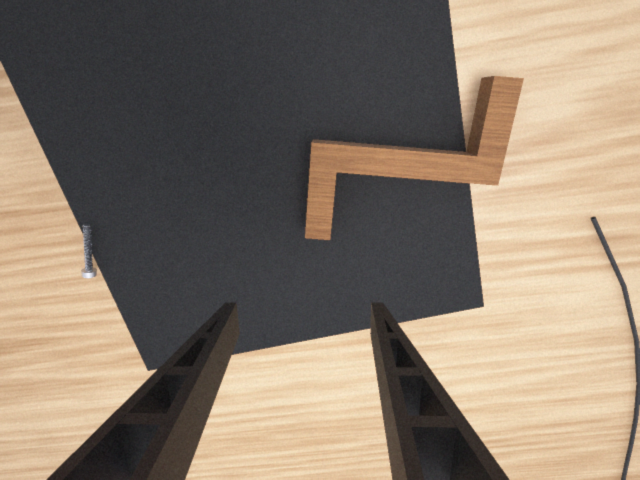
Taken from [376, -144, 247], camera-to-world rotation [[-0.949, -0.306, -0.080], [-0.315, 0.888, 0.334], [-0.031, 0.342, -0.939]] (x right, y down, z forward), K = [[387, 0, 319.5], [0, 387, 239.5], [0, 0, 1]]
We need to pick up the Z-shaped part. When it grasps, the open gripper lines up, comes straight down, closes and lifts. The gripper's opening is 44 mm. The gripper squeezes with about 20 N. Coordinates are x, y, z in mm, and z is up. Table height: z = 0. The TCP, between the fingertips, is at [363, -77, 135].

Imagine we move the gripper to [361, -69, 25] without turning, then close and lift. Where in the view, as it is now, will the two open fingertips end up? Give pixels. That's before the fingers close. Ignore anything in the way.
[280, 233] and [352, 232]

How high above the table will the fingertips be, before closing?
25 mm

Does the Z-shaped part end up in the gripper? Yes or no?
No
